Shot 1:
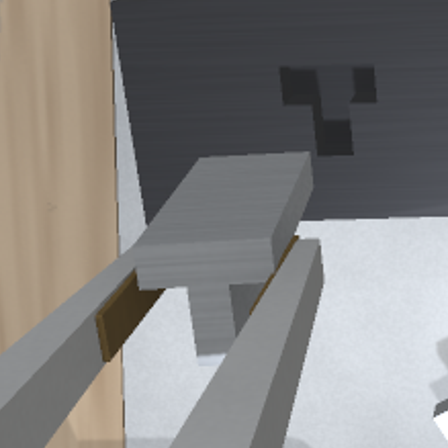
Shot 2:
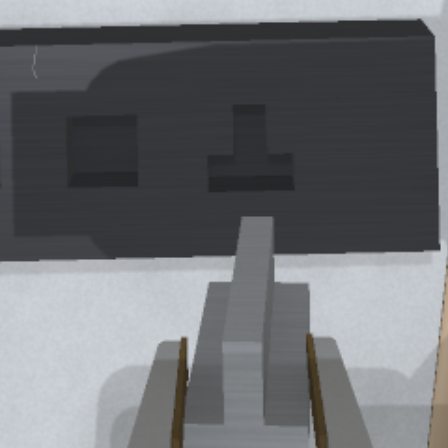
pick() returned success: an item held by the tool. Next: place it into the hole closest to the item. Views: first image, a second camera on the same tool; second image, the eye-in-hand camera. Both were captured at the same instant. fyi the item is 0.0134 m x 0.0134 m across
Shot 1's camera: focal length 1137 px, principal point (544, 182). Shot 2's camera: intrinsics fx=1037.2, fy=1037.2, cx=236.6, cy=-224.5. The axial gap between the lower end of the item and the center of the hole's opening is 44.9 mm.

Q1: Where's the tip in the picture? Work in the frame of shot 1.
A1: (261, 205)
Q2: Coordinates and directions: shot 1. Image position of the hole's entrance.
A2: (330, 111)
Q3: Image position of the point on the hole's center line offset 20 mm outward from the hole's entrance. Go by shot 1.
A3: (305, 147)
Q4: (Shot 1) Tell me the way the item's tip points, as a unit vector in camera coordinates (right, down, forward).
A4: [-0.07, -0.31, 0.95]
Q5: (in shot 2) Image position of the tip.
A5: (258, 266)
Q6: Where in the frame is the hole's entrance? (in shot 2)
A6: (250, 147)
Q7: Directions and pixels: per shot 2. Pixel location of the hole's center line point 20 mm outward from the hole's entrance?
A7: (252, 192)
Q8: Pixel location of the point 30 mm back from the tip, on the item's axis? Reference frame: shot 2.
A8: (243, 403)
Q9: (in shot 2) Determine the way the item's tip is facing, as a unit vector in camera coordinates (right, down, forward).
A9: [0.07, -0.01, 1.00]
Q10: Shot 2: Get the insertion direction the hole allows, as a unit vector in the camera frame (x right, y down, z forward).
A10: [0.00, 0.01, 1.00]
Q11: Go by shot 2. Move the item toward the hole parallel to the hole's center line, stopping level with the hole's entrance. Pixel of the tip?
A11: (252, 149)
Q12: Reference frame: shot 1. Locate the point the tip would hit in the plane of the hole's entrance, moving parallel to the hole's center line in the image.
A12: (328, 109)
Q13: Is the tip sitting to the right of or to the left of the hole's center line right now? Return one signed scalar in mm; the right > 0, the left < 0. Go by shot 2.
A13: 0
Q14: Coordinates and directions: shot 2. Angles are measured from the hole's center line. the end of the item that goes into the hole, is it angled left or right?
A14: right
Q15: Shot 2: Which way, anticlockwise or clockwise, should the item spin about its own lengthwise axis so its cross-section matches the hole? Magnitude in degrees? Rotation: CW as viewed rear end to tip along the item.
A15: 0 degrees
